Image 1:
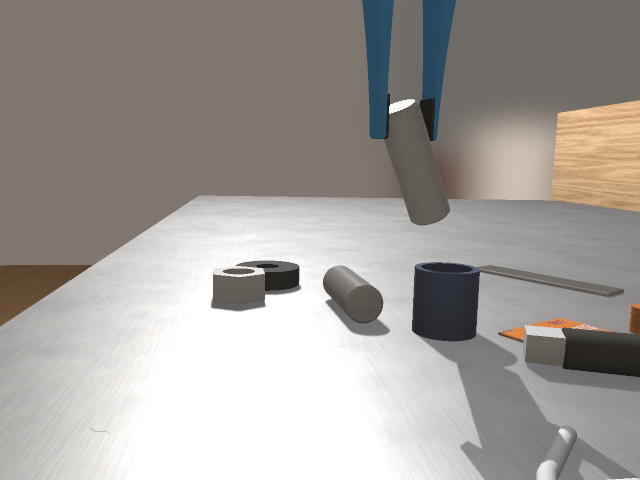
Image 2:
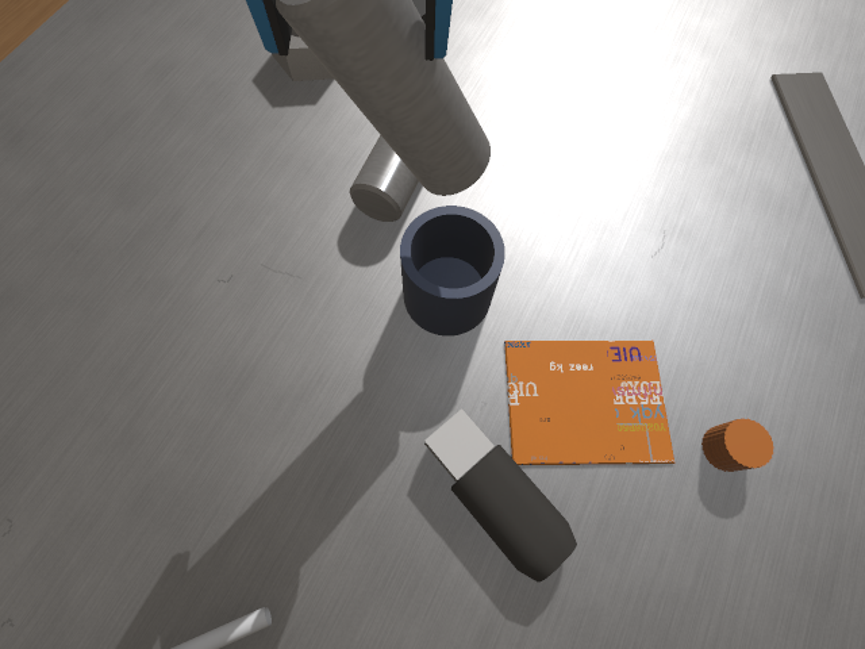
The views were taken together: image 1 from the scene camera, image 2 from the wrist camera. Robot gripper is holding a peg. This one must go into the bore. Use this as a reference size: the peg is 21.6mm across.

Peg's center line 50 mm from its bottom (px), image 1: (403, 128)
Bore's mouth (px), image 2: (452, 250)
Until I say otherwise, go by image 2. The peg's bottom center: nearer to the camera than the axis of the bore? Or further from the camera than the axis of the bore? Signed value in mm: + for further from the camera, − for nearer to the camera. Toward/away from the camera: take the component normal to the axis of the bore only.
12.8
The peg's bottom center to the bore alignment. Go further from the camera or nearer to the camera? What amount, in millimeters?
Nearer, 12.8 mm
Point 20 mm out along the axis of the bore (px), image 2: (456, 215)
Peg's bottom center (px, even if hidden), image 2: (455, 164)
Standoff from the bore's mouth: 25.5 mm
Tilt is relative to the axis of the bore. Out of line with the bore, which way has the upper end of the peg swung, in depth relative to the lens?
Toward the lens
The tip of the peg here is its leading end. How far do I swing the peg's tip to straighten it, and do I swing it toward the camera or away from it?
4°, toward the camera
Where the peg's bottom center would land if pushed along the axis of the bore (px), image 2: (450, 215)
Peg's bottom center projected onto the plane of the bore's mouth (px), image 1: (428, 263)
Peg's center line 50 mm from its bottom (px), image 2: (354, 15)
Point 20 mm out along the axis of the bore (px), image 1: (449, 229)
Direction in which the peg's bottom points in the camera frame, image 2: [0.43, 0.31, 0.85]
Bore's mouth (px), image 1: (447, 267)
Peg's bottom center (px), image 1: (430, 216)
